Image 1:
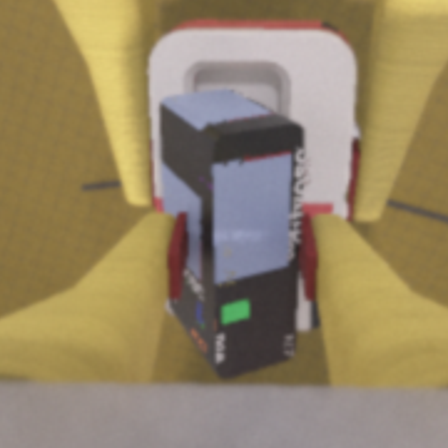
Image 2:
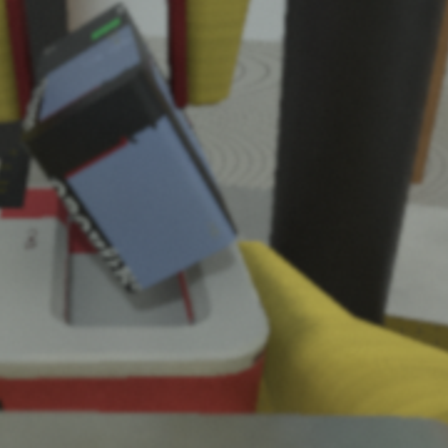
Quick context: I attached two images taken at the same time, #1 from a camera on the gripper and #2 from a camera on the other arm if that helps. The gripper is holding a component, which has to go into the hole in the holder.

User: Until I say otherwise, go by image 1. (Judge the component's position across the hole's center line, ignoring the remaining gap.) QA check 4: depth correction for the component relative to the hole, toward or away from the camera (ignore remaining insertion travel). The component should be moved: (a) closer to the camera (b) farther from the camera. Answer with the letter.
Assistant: a

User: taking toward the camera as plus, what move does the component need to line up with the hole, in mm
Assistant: +4.7 mm

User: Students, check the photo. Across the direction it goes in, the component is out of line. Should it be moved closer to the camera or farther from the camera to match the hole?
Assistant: Closer

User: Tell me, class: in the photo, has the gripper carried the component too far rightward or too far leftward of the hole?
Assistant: It has carried it too far leftward.

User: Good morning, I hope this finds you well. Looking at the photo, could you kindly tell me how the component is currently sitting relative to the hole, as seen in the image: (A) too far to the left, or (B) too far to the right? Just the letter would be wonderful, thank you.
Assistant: A

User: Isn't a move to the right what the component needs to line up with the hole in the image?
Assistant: Yes

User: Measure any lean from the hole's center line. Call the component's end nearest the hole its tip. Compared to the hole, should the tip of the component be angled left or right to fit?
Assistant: Right.

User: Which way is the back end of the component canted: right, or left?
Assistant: It's canted right.

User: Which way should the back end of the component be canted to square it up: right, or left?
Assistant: It should be canted left.
